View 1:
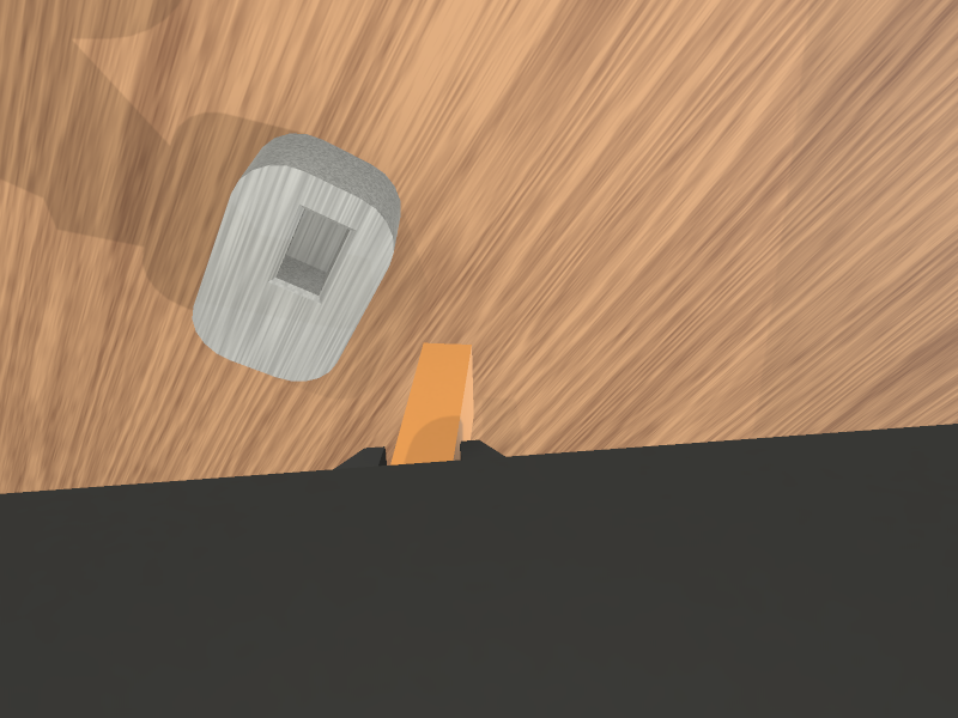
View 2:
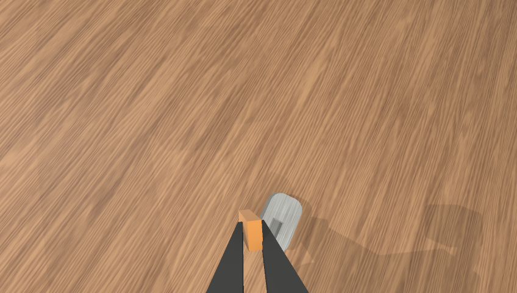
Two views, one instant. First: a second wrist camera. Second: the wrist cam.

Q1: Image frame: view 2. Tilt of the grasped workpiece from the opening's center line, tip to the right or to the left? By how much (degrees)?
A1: Left, 6°
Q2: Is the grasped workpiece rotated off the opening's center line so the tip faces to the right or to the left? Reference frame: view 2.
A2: Left
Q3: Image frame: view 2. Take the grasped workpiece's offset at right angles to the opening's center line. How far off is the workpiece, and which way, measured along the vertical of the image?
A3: 12.8 mm toward the top
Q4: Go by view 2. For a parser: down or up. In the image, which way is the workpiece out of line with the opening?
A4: up
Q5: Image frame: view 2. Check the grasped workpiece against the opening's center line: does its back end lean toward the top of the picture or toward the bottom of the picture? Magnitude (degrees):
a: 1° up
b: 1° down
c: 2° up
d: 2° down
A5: d
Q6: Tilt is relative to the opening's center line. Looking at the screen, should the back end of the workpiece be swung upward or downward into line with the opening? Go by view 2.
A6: upward
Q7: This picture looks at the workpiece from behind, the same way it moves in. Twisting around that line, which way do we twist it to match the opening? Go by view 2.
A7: Clockwise.
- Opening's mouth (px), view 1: (310, 257)
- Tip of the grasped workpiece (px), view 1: (449, 380)
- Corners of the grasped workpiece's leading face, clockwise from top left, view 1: (423, 342), (471, 344), (473, 415), (429, 413)
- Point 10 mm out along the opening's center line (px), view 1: (300, 283)
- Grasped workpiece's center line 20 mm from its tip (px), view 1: (434, 455)
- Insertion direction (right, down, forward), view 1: [-0.01, -0.62, 0.78]
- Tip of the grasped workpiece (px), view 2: (244, 220)
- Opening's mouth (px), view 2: (274, 230)
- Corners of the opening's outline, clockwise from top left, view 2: (273, 219), (282, 223), (275, 242), (265, 237)
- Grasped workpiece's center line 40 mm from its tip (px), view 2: (254, 233)
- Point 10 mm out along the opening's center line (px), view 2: (276, 232)
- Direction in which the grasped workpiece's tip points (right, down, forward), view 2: [-0.22, 0.16, 0.96]
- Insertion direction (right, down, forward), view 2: [-0.12, 0.20, 0.97]
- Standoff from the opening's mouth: 22.3 mm
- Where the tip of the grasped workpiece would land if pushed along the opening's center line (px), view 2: (243, 216)
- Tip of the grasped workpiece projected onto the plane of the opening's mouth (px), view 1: (451, 314)
